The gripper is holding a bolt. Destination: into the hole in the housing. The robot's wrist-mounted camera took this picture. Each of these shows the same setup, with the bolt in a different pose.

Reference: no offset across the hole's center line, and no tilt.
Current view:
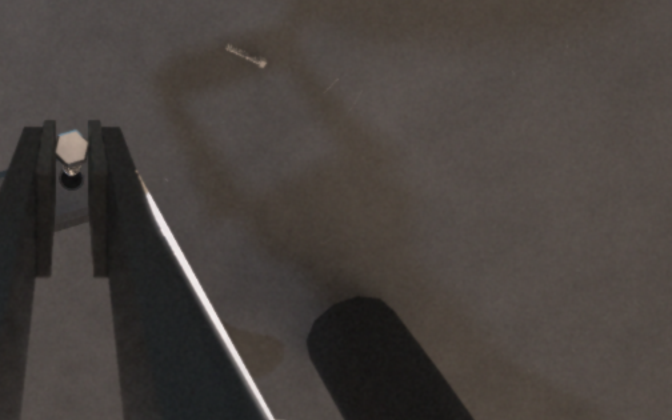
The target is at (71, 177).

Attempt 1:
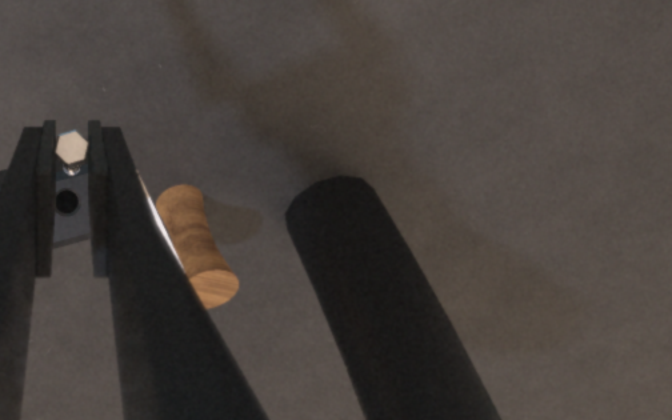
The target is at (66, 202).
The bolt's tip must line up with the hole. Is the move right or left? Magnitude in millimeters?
left, 1.1 mm

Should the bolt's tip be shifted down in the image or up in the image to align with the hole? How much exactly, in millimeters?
down, 8.0 mm

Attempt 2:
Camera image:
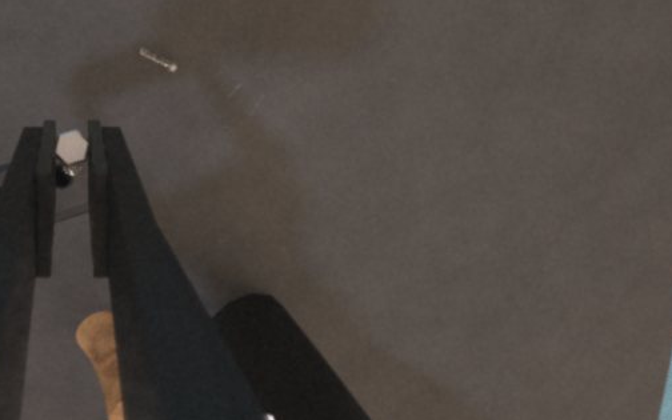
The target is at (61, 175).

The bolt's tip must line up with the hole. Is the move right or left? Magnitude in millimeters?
0.0 mm

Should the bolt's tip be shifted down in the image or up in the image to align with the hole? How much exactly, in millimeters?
down, 0.1 mm

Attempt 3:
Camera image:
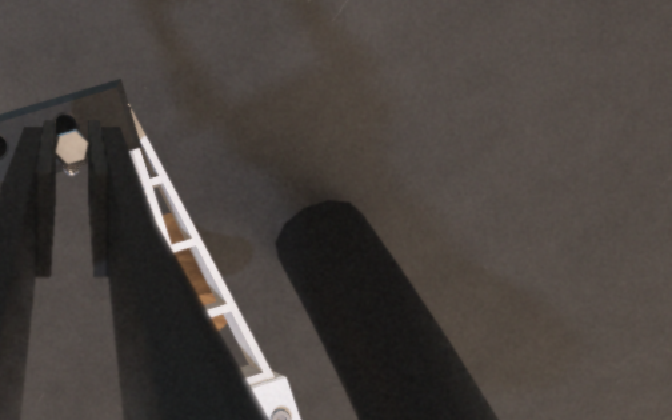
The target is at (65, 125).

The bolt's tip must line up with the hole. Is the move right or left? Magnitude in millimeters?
left, 1.4 mm

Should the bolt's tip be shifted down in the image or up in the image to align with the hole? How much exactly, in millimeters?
up, 9.2 mm

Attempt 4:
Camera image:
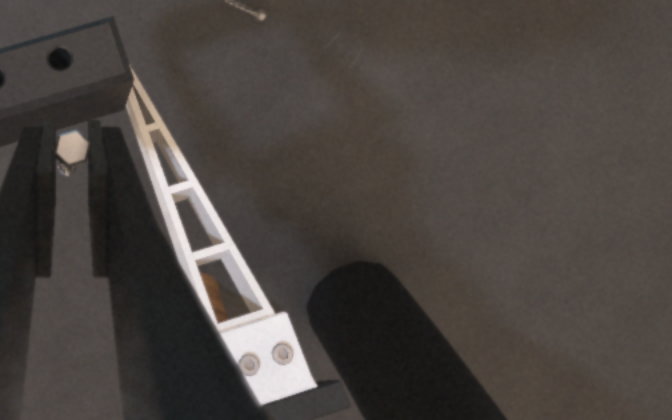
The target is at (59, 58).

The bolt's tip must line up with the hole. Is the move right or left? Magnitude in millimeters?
left, 1.7 mm

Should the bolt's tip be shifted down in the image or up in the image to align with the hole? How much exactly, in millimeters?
up, 26.3 mm

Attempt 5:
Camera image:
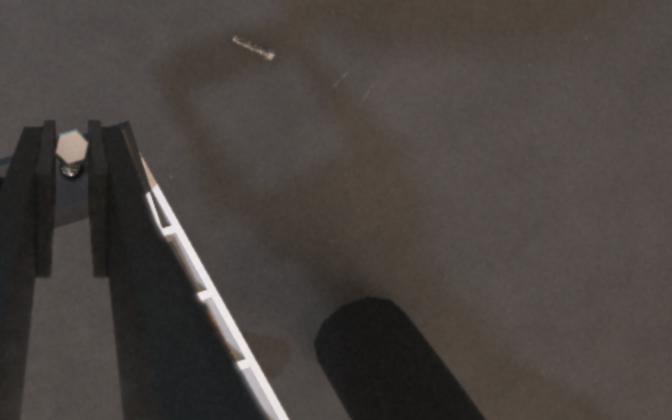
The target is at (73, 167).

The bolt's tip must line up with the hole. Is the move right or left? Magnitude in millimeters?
right, 0.6 mm

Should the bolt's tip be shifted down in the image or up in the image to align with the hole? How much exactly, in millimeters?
up, 0.2 mm

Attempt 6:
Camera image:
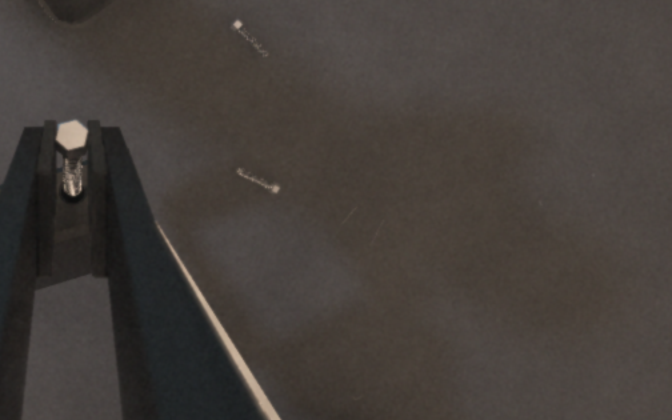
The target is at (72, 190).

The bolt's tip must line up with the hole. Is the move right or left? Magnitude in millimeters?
0.0 mm

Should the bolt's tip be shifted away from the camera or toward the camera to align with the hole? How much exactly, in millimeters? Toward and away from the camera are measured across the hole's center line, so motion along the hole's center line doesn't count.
toward, 0.1 mm

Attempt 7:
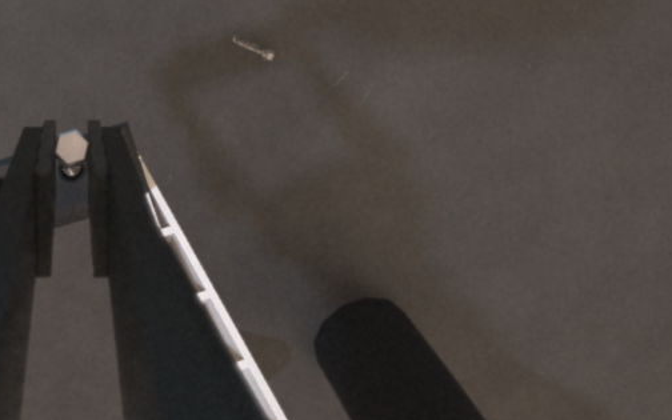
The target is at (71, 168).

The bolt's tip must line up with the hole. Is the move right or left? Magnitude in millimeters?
0.0 mm

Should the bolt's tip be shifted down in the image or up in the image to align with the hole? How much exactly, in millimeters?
0.0 mm
